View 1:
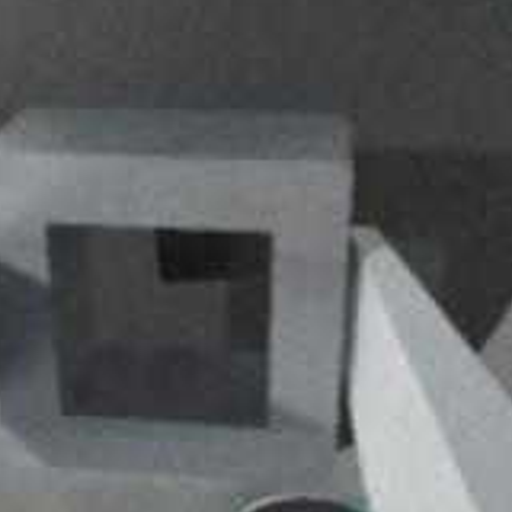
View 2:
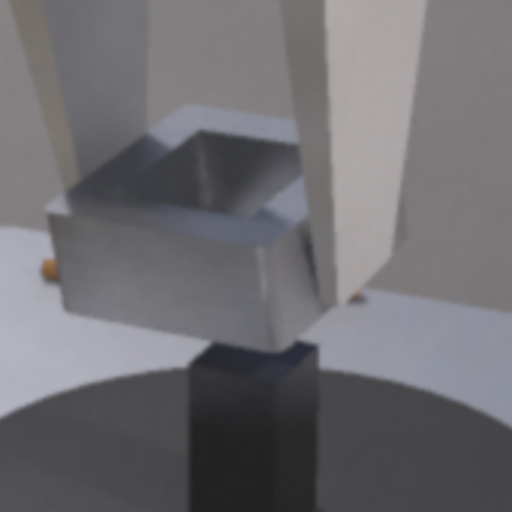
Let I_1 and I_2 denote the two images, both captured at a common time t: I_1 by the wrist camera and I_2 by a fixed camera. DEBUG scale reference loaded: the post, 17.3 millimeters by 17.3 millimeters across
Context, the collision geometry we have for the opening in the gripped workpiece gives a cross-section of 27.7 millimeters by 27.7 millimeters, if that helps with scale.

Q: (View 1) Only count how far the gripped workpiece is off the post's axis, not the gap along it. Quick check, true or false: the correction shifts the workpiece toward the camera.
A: True
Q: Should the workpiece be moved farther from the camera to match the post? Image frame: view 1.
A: No
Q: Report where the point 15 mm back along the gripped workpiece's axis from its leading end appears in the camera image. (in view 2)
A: (226, 197)
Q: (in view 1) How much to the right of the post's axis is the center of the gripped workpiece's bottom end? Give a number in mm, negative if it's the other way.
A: -3
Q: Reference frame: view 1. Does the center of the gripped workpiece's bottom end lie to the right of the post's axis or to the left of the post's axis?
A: left
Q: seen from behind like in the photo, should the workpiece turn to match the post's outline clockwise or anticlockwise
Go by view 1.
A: anticlockwise
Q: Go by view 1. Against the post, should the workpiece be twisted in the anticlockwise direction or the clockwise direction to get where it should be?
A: anticlockwise
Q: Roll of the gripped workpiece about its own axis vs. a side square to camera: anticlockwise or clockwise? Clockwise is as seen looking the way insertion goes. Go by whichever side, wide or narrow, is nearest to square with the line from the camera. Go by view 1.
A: anticlockwise
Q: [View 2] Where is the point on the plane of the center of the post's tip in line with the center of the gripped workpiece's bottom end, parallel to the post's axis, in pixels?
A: (237, 351)
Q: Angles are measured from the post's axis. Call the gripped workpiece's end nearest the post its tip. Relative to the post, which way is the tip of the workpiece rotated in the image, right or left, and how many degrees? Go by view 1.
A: Right, 5 degrees
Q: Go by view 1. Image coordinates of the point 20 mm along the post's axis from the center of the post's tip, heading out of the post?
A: (204, 271)
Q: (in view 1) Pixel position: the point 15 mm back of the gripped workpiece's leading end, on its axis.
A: (166, 312)
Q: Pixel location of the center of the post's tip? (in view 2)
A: (254, 353)
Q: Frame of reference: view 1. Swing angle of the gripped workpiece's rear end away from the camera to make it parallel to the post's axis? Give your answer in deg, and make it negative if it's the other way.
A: -6
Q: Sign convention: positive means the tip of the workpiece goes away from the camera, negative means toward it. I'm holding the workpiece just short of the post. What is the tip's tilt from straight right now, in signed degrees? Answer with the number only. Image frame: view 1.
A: -6
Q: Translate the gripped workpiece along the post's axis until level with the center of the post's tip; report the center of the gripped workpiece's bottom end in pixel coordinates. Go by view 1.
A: (189, 233)
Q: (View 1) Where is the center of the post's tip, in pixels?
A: (208, 228)
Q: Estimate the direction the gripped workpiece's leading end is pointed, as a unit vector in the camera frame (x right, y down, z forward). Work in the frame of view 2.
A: [0.11, 0.86, 0.50]
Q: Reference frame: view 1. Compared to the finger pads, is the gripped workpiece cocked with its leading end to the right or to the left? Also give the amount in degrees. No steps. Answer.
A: right, 7°
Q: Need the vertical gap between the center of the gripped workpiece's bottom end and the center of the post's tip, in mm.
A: 15 mm
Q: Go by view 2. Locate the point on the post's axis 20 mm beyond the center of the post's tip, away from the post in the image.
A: (255, 251)
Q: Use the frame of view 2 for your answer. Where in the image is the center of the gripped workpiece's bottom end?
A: (237, 274)
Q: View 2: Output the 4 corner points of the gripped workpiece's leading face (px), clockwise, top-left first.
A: (58, 312), (199, 201), (413, 236), (280, 355)
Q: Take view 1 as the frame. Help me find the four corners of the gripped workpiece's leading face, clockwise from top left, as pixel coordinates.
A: (16, 106), (351, 115), (334, 407), (43, 389)
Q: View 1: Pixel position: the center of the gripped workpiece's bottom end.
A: (183, 264)
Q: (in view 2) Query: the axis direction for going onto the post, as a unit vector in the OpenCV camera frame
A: [-0.02, 0.88, 0.47]
